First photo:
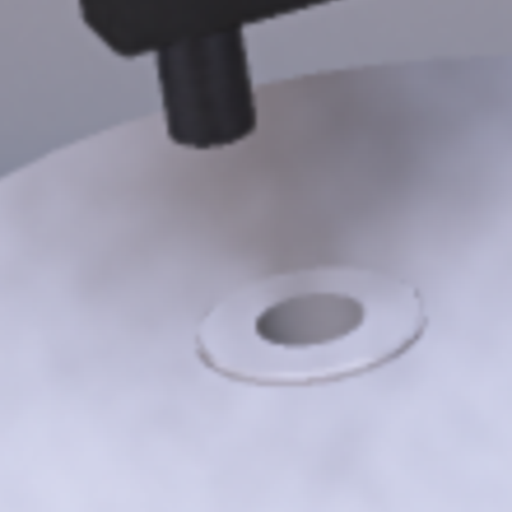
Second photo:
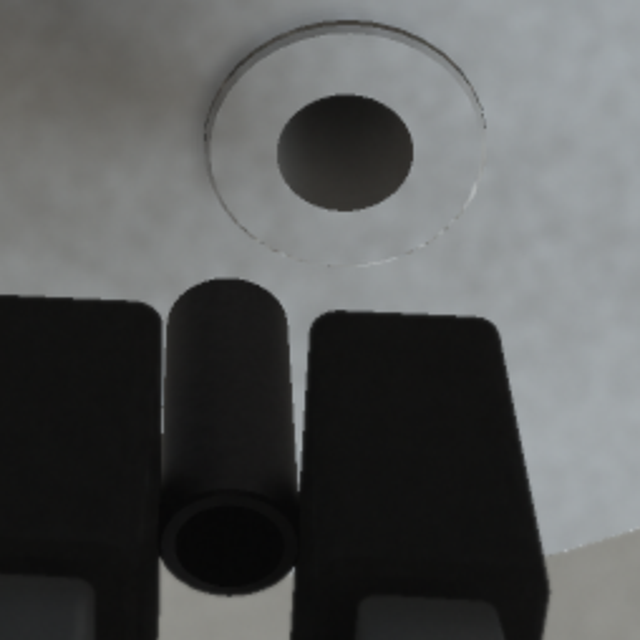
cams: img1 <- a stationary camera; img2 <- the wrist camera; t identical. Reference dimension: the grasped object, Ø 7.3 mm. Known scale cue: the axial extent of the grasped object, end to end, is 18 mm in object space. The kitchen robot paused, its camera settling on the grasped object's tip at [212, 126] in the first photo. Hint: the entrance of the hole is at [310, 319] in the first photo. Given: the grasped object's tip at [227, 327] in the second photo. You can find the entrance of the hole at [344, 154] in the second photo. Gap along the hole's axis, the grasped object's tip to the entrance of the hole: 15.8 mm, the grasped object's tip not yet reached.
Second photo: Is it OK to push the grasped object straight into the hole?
No. Shift the grasped object 7.6 mm right and 2.7 mm to the near side. Then guide it straight in.
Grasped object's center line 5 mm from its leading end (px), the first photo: [203, 72]
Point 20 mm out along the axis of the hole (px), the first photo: [274, 102]
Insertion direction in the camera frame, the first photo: [0.07, 0.84, 0.53]
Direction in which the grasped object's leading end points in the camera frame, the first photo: [0.05, 0.83, 0.56]
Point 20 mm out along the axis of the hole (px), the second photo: [357, 334]
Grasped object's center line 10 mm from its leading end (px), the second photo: [228, 439]
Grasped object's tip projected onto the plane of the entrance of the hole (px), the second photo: [233, 188]
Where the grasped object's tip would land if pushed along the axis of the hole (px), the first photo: [241, 296]
